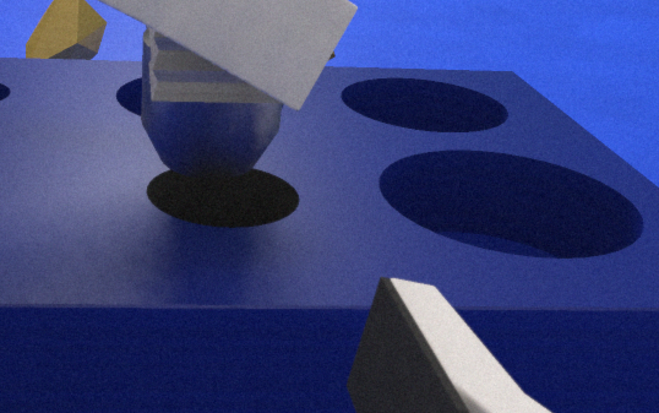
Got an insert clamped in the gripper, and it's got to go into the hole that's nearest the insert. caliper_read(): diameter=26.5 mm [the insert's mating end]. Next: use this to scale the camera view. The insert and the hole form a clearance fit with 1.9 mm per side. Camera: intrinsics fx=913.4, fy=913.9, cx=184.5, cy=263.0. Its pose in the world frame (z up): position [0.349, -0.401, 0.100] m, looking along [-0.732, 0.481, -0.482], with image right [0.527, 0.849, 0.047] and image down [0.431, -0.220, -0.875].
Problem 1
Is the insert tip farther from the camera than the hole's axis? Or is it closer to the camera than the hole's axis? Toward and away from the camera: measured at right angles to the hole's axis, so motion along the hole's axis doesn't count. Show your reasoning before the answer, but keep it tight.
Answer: Lower end at (208, 156), hole at (222, 193)
Gap along the axis ≈ 6.8 mm
Pushed straight in, it lands at (206, 188)
Its miss has a component of 4.1 px farther from the camera
Scale that way ≈ 2.07 px/mm
Offset = 4.1 / 2.07 = 2.0 mm
Final answer: farther
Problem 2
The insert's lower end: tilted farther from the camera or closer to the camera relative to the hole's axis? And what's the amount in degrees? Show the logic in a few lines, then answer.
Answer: If it were straight, the insert would be seen about 68° from end-on
It's seen about 64° from end-on
Its top leans 68 - 64 = 4° closer to the camera, so its lower end points farther from the camera
Final answer: farther, 4 degrees
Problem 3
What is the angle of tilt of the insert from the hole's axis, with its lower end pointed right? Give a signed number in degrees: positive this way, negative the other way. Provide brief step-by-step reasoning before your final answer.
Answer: Lower end at (208, 156)
10 mm back along its center line: (211, 109)
If it were straight, that would be at (211, 107)
The difference has a component of 0.2 px right
At about 5.25 px/mm, that's 0.2 / 5.25 = 0.0 mm
Its top leans asin(0.0 / 10) = 0° that way
Final answer: 0
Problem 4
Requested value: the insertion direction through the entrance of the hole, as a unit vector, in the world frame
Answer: [0.00, 0.00, -1.00]
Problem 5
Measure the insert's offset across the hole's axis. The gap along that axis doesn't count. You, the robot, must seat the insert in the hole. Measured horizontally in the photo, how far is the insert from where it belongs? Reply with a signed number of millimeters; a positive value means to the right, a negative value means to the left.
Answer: -3.4 mm
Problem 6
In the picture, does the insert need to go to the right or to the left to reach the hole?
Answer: It needs to go to the right.
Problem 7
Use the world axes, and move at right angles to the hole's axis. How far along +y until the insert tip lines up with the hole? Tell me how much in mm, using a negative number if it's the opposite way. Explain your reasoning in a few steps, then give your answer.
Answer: Move right ≈ 3.4 mm, along [0.57, 0.82, 0.00]
Move farther from the camera ≈ -2.0 mm, along [-0.82, 0.57, 0.00]
y: 3.4 × 0.82 + -2.0 × 0.57 = 1.6 mm
Final answer: +1.6
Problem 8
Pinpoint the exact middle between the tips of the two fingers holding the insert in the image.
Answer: (249, 26)
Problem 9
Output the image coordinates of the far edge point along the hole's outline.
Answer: (224, 164)
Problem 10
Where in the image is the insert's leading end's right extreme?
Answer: (256, 159)
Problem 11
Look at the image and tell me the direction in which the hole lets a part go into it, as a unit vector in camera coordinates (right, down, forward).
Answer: [-0.05, 0.88, 0.48]
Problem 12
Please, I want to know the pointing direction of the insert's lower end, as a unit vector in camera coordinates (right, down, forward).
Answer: [-0.05, 0.84, 0.55]
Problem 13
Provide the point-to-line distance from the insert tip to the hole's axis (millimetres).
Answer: 3.9 mm
